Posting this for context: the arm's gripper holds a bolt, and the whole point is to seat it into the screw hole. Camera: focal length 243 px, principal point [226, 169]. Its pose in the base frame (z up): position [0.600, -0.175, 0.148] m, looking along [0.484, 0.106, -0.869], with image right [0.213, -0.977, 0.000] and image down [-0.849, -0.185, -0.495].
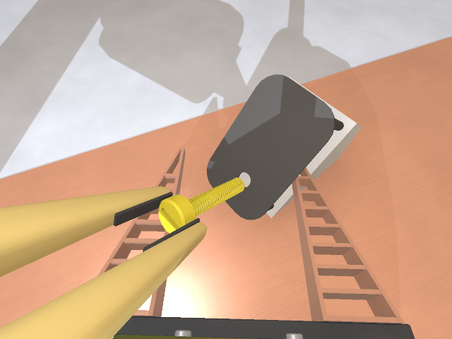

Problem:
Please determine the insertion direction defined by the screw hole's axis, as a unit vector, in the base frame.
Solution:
[0.58, -0.44, -0.68]
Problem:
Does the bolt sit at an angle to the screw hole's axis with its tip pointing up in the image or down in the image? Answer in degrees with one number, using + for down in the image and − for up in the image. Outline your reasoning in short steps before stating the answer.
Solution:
Tip at [238, 184]
30 mm back along its center line: [198, 204]
If it were straight, that would be at [201, 194]
The difference has a component of 9.7 px down in the image
At about 2.38 px/mm, that's 9.7 / 2.38 = 4.1 mm
Its tail end leans asin(4.1 / 30) = 8° that way, so its tip points up in the image
Answer: -8
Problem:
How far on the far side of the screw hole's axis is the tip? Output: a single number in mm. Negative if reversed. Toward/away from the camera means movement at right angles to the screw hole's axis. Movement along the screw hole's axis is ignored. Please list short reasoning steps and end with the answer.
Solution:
Tip at [238, 184], screw hole at [243, 179]
Gap along the axis ≈ 5.1 mm
Pushed straight in, it lands at [243, 183]
Its miss has a component of 0.9 px away from the camera
Scale that way ≈ 1.6 px/mm
Offset = 0.9 / 1.6 = 0.6 mm
Answer: 0.6
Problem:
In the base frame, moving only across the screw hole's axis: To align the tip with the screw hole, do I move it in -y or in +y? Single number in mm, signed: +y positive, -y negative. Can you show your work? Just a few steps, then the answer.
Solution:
Move down in the image ≈ -1.9 mm, along [-0.81, -0.41, -0.42]
Move away from the camera ≈ -0.6 mm, along [-0.09, 0.80, -0.60]
y: -1.9 × -0.41 + -0.6 × 0.8 = 0.3 mm
Answer: 0.3
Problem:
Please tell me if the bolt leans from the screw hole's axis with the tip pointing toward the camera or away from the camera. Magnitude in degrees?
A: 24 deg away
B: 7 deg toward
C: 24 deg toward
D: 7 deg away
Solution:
B
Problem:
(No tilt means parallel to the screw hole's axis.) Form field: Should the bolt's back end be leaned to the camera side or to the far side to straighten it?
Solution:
The back end should be leaned 7° to the camera side.
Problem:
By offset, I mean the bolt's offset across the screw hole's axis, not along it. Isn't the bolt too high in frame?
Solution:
No
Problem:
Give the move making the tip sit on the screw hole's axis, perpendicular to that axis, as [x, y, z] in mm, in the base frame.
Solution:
[1.6, 0.3, 1.1]
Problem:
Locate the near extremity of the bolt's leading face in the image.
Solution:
[244, 183]
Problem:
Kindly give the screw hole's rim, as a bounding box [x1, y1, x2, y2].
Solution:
[237, 172, 250, 187]
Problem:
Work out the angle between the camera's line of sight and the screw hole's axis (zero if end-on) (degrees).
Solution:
31 deg
